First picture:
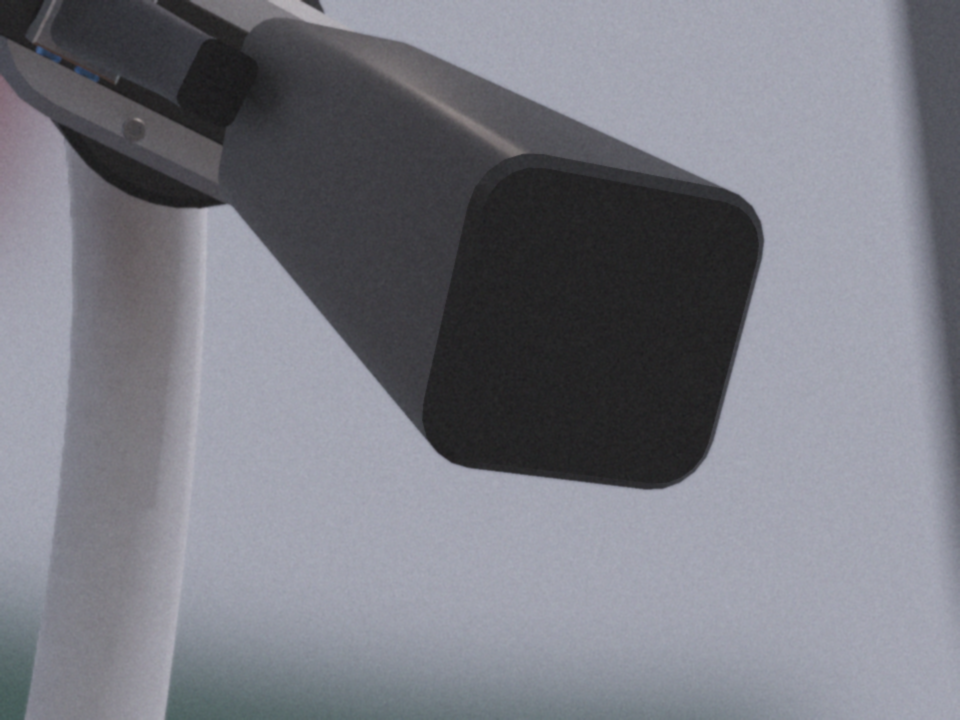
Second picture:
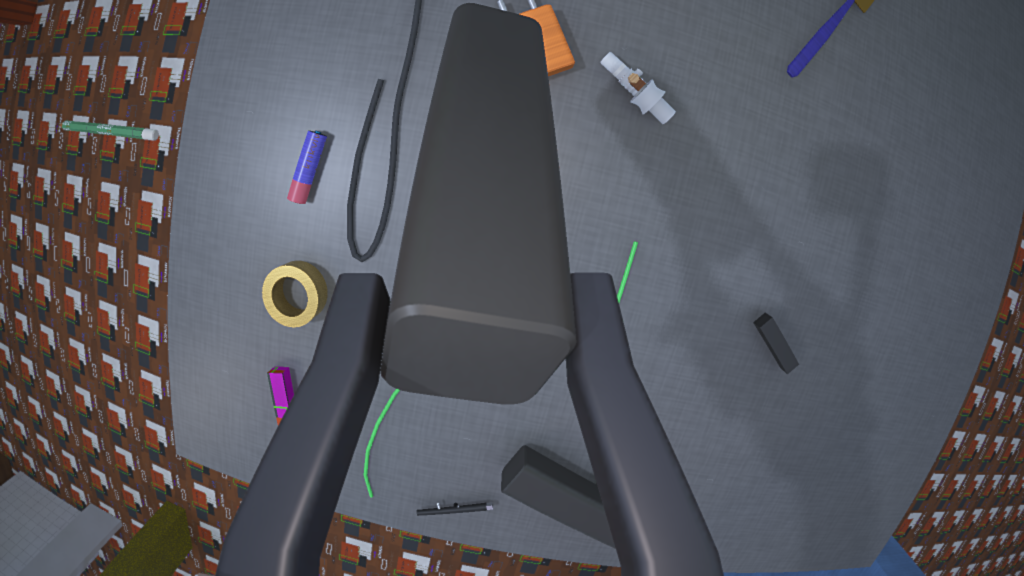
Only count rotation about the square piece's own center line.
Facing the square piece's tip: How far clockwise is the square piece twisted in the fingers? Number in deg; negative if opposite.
-16

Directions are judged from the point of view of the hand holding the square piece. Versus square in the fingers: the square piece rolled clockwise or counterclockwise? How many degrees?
16° clockwise

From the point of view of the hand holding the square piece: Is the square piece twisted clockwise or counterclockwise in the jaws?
Clockwise
